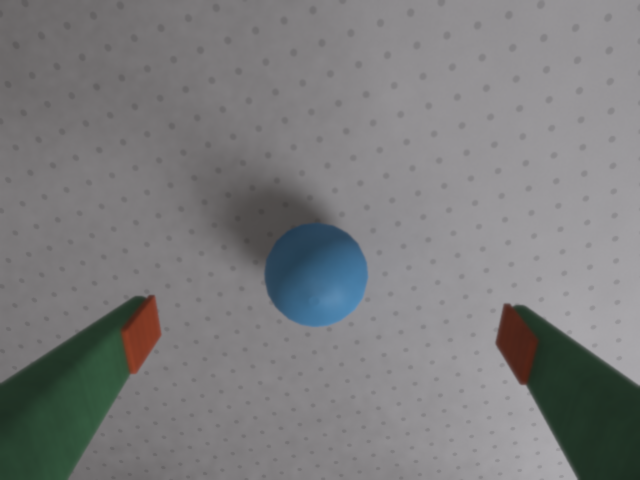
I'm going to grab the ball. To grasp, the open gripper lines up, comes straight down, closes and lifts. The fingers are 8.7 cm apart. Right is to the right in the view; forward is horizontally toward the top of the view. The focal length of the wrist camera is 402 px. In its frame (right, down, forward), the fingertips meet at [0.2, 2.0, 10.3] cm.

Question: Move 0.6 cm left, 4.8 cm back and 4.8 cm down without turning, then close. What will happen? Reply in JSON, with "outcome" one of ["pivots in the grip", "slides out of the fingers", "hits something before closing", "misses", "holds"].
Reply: {"outcome": "misses"}
